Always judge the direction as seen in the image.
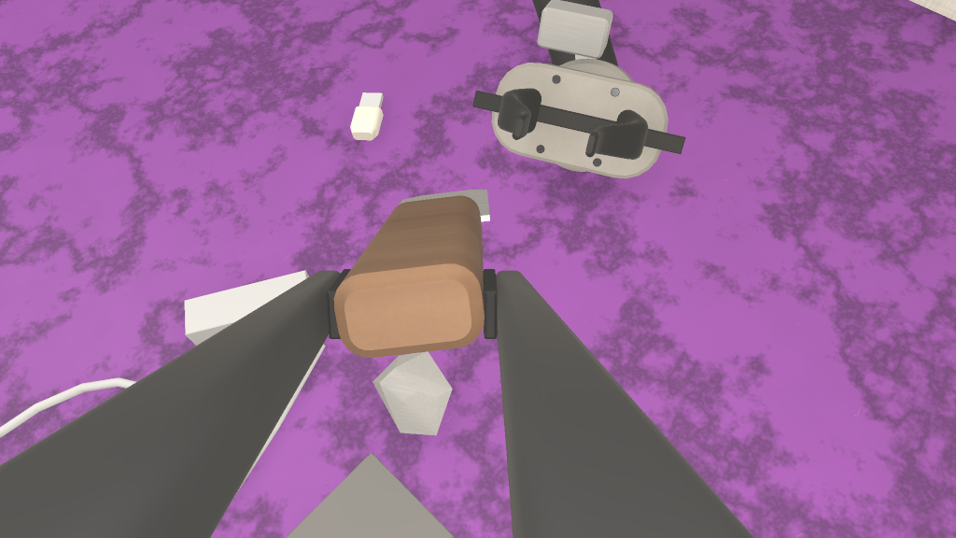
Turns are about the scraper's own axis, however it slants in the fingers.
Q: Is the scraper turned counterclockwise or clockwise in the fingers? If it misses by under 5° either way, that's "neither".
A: Counterclockwise
